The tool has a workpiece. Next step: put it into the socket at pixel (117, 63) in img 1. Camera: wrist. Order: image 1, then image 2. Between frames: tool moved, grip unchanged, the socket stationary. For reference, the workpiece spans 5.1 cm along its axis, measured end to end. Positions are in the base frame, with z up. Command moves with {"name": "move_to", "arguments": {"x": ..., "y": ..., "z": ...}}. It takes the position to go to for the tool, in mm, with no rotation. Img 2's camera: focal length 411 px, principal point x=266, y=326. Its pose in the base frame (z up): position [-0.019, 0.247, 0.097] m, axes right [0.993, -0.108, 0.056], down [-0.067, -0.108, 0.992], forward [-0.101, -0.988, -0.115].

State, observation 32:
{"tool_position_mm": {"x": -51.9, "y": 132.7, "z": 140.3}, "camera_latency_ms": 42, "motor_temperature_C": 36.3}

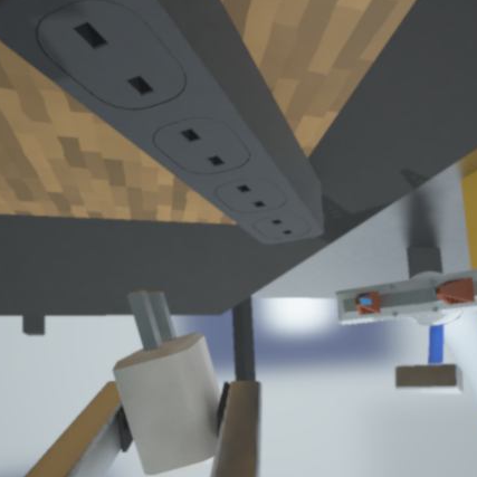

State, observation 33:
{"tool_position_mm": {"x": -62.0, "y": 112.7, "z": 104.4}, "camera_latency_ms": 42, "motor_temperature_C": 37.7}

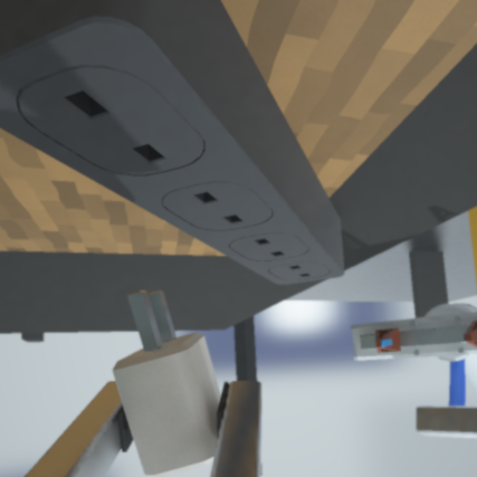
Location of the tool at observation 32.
{"x": -51.9, "y": 132.7, "z": 140.3}
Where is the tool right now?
{"x": -62.0, "y": 112.7, "z": 104.4}
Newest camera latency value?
42 ms
